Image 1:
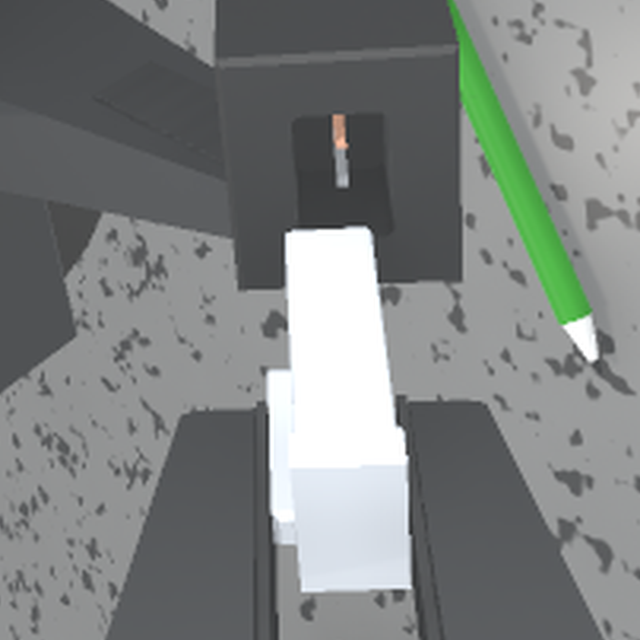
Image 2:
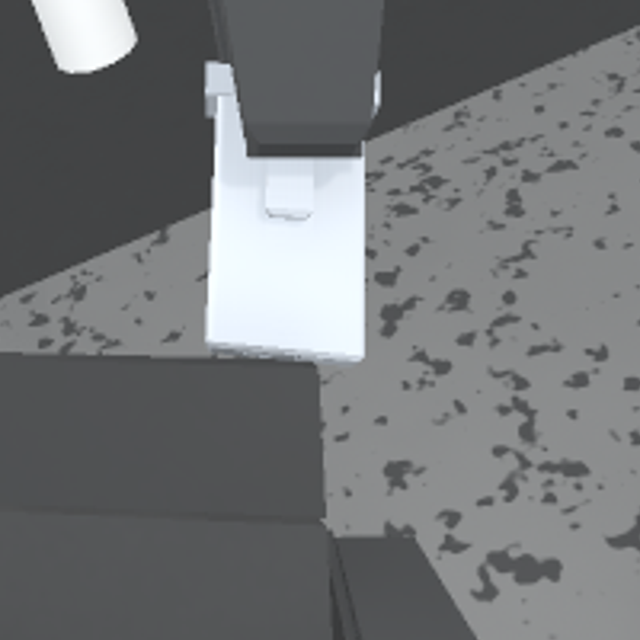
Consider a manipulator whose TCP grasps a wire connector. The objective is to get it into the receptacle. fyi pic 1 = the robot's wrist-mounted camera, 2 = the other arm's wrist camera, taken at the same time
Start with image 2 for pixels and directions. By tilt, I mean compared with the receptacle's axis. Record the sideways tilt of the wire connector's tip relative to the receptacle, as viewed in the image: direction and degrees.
Left, 4°

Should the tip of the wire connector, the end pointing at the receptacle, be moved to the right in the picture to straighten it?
Yes

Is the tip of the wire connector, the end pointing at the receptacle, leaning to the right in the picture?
No

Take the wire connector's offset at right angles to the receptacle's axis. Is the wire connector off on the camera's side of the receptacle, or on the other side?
the camera's side

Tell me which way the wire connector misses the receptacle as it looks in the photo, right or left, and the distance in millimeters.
Right, 7.5 millimeters

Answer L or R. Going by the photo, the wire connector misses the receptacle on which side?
R

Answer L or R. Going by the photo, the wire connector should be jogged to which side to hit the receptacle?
L
